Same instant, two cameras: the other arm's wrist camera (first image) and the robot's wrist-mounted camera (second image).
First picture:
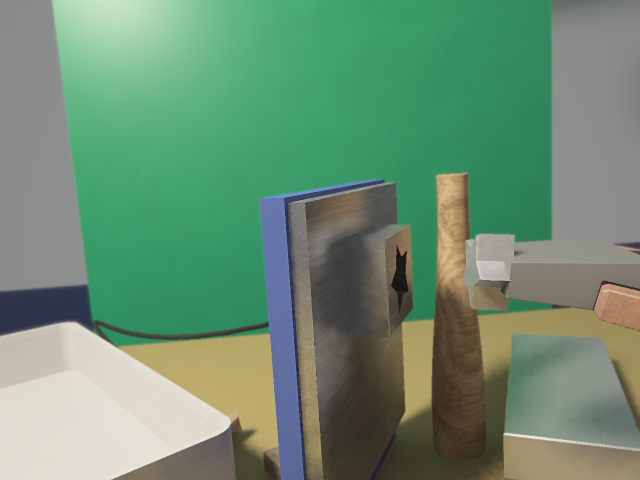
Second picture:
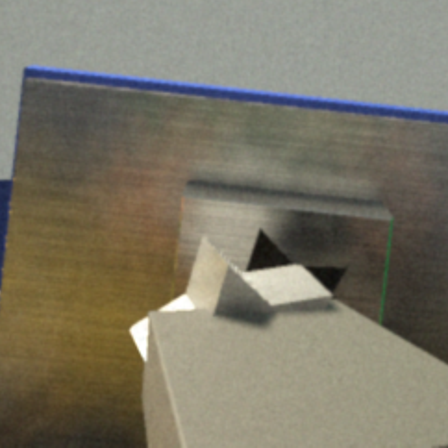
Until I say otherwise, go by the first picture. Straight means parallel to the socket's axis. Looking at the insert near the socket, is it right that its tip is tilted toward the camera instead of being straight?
Yes
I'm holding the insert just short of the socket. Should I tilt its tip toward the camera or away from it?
Away from the camera.
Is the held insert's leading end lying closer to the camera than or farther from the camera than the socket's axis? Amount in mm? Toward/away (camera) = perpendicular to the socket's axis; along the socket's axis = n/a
10 mm closer
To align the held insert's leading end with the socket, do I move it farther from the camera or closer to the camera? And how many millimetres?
10 mm farther
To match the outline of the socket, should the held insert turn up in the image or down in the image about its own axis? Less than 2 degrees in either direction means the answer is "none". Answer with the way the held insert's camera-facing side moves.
Up
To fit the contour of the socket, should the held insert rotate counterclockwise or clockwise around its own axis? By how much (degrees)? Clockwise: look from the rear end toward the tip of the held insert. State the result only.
3 degrees clockwise
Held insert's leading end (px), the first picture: (470, 268)
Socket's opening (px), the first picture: (400, 277)
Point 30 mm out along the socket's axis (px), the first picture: (489, 279)
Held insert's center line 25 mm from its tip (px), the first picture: (550, 271)
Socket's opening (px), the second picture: (276, 308)
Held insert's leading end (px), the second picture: (222, 319)
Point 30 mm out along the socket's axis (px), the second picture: (283, 378)
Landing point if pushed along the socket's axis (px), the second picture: (226, 270)
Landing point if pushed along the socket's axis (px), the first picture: (393, 267)
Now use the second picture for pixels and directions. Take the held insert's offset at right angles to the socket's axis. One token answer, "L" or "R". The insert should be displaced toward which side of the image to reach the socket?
R
